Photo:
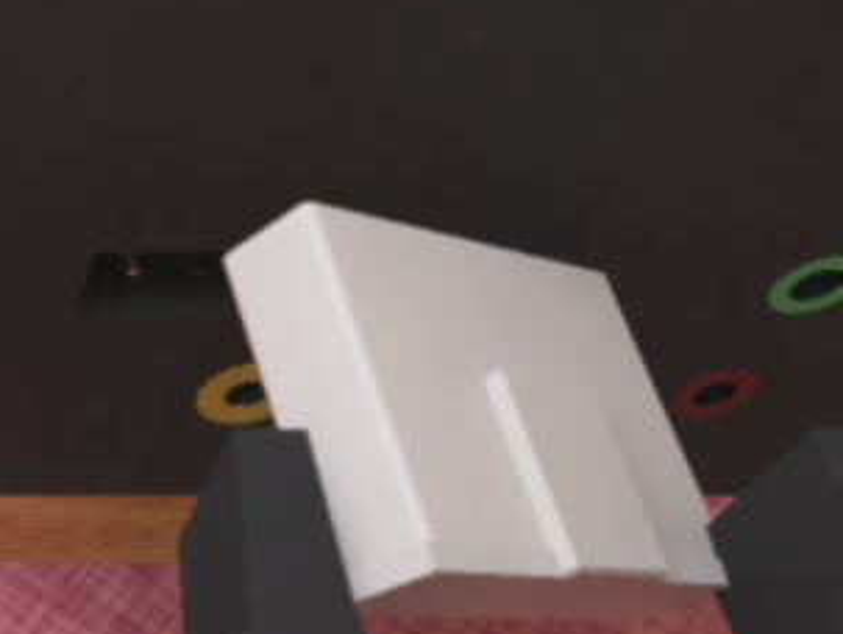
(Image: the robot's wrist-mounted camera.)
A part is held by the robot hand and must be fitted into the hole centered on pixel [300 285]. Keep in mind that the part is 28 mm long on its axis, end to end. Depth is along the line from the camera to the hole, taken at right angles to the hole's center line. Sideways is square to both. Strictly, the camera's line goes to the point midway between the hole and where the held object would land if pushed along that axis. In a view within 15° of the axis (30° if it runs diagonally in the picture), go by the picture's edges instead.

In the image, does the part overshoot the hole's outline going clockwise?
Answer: Yes.

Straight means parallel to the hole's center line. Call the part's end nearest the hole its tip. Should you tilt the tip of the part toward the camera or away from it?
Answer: away

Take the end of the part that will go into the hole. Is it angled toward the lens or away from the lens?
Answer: Toward the lens

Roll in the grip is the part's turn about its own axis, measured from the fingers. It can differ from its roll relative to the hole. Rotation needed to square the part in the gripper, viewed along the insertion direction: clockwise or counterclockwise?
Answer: Counterclockwise

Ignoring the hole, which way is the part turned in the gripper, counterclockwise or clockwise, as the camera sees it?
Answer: It's turned clockwise in the gripper.

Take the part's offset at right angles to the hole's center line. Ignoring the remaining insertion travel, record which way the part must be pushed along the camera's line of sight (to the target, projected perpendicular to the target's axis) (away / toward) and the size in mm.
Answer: Away, 7 mm

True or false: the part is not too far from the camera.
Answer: True

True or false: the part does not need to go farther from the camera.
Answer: False

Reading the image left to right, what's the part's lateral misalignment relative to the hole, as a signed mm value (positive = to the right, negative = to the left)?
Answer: +10 mm

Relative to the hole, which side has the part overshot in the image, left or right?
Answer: Right
